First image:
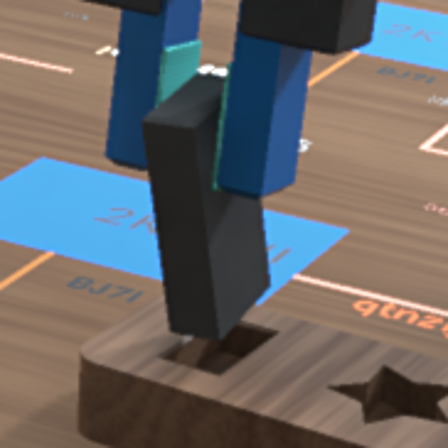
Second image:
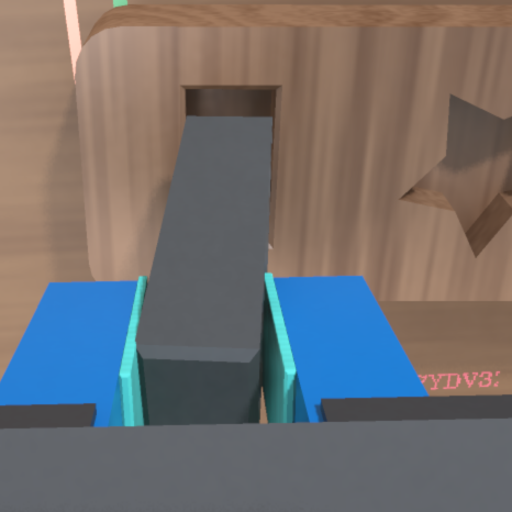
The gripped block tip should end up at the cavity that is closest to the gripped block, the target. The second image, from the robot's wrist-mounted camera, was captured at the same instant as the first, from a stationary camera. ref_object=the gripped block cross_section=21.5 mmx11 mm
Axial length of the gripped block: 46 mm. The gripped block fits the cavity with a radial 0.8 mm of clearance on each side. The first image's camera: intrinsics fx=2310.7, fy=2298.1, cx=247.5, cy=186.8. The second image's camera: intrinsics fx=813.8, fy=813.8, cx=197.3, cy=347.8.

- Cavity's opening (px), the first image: (219, 344)
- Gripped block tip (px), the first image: (221, 312)
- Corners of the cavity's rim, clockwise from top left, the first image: (160, 356), (220, 315), (276, 332), (218, 374)
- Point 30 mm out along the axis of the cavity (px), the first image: (228, 201)
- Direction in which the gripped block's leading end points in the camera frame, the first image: [0.10, 0.89, 0.45]
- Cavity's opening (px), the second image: (229, 171)
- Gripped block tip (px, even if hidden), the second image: (230, 187)
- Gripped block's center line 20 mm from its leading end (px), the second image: (219, 273)
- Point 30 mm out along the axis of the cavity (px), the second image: (238, 263)
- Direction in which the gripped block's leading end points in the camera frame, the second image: [0.09, -0.66, 0.75]
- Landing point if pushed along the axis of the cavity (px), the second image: (228, 170)
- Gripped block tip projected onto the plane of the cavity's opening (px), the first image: (219, 343)
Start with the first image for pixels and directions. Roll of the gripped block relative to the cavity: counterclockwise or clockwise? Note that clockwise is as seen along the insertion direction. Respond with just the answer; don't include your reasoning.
Counterclockwise
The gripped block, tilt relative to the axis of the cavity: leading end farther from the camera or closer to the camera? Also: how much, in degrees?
5.7° farther
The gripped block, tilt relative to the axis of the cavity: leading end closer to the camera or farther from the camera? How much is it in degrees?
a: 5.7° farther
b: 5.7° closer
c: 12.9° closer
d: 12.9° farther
a
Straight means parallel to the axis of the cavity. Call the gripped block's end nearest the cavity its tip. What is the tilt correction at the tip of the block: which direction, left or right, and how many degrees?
Left, 9.2°
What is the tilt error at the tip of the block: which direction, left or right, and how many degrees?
Right, 9.2°
